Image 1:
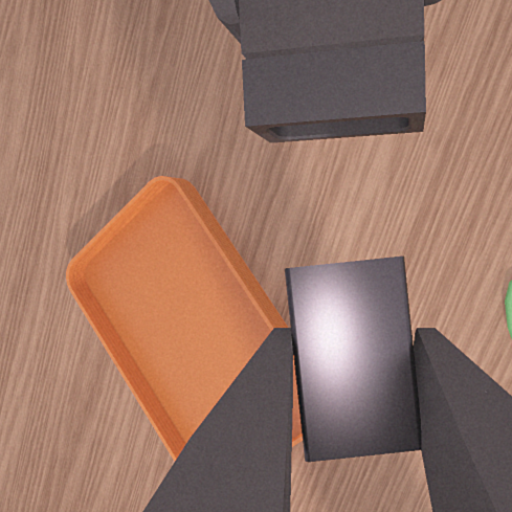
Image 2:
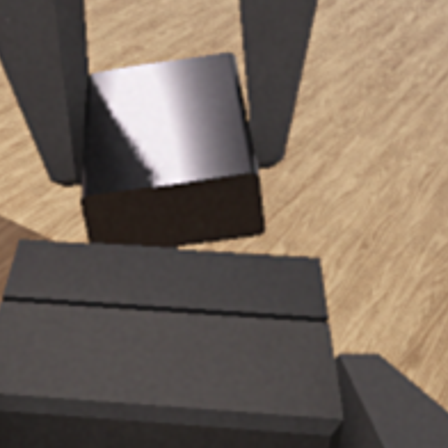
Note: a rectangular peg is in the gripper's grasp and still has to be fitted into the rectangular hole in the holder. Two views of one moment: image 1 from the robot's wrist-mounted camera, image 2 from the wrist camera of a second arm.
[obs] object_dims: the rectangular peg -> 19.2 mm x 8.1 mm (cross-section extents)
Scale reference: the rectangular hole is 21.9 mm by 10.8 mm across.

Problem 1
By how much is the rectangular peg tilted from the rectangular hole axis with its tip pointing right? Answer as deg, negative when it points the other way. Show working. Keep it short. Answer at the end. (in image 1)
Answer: Tip at (342, 262)
30 mm back along its center line: (361, 442)
If it were straight, that would be at (349, 439)
The difference has a component of 12.2 px right
At about 5.96 px/mm, that's 12.2 / 5.96 = 2.0 mm
Its rear end leans asin(2.0 / 30) = 4° that way, so its tip points left
Answer: -4
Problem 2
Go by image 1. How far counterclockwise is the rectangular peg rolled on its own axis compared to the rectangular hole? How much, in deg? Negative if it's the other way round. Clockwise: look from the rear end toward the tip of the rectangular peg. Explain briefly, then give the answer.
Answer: Across its tip, its midline runs from (284, 268) to (400, 256)
Matched to the rectangular hole, that would run from (286, 268) to (401, 256)
So it's rolled about 11° clockwise
Answer: -11
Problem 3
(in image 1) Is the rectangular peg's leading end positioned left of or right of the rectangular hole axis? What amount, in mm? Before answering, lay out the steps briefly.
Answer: Tip at (342, 262), rectangular hole at (339, 129)
Gap along the axis ≈ 21.4 mm
Pushed straight in, it lands at (338, 129)
Its miss has a component of 1.2 px left
Scale that way ≈ 6.24 px/mm
Offset = 1.2 / 6.24 = 0.2 mm
Answer: Left, 0.2 mm
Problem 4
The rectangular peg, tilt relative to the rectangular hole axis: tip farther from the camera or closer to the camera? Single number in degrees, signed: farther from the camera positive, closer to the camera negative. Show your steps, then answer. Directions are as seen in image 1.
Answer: If it were straight, the rectangular peg would be seen about 93° from end-on
It's seen about 89° from end-on
Its rear end leans 93 - 89 = 4° closer to the camera, so its tip points farther from the camera
Answer: 4
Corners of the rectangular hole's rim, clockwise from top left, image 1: (264, 128), (409, 116), (409, 130), (280, 139)
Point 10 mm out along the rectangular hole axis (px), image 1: (341, 192)
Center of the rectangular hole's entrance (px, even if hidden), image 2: (163, 321)
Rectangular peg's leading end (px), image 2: (173, 216)
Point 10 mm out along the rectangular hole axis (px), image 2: (167, 266)
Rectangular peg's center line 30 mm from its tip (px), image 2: (164, 94)
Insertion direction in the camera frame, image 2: [-0.12, 0.51, -0.85]
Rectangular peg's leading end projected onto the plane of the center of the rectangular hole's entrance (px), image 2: (165, 325)
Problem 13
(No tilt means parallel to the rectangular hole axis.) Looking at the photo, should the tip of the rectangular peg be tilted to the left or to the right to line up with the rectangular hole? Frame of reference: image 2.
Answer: To the left.
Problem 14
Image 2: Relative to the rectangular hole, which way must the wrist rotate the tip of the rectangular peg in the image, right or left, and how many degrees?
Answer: Left, 4 degrees
